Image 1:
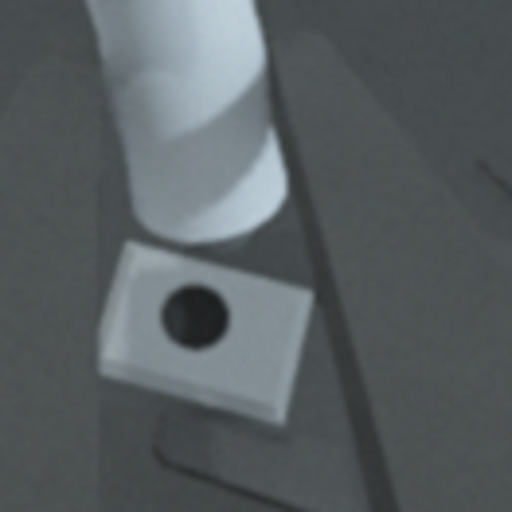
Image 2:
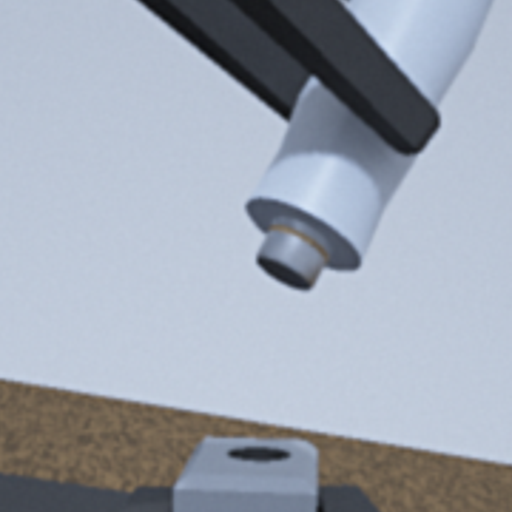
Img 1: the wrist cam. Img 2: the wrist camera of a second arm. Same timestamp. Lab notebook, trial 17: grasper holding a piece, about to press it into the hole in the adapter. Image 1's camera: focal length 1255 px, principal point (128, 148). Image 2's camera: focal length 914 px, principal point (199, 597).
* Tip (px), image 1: (216, 231)
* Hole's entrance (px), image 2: (259, 454)
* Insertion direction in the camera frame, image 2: [-0.01, 0.93, 0.38]
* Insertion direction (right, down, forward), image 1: [-0.01, 0.44, 0.90]
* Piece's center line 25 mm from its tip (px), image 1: (182, 58)
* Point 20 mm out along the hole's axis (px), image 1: (203, 266)
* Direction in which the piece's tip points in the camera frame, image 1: [0.19, 0.81, 0.55]
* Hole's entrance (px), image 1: (195, 316)
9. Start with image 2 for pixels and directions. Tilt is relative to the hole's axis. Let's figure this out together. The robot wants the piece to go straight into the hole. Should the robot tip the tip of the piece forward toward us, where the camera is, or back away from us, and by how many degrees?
Back away from us, 20 degrees.
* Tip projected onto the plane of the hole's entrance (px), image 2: (276, 455)
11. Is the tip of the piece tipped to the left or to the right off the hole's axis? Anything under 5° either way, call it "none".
Left
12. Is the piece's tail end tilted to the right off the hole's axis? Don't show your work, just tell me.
Yes
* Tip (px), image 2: (283, 274)
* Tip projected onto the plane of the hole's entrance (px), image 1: (204, 300)
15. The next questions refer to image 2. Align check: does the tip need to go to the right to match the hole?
No
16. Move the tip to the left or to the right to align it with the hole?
Left
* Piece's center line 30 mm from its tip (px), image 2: (382, 80)
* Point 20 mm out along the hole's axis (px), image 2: (263, 319)
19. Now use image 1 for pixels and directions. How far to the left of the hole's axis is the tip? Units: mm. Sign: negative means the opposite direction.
-0.8
